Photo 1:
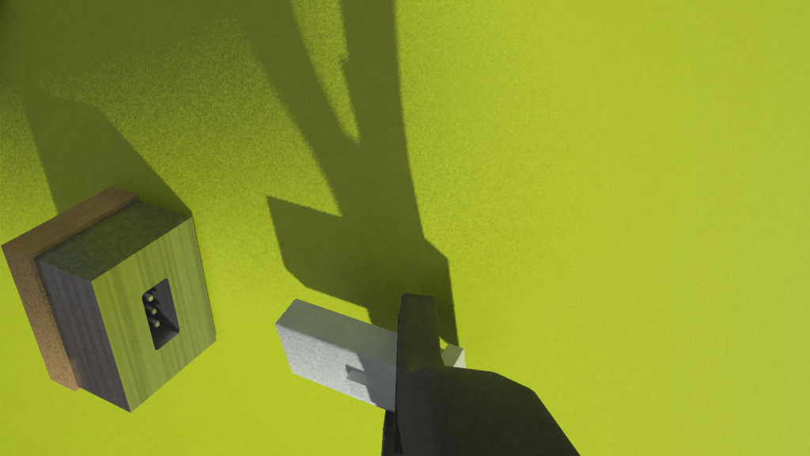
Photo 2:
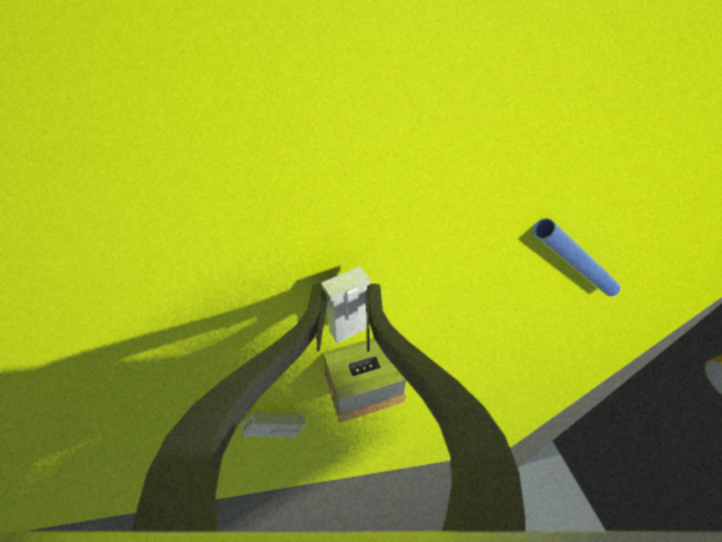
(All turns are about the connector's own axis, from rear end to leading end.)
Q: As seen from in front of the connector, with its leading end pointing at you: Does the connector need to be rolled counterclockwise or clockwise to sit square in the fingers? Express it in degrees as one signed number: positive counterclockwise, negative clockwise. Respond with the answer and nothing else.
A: 30

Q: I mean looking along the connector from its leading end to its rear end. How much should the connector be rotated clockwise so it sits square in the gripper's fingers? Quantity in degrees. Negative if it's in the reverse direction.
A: -30

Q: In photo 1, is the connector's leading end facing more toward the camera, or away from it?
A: Away
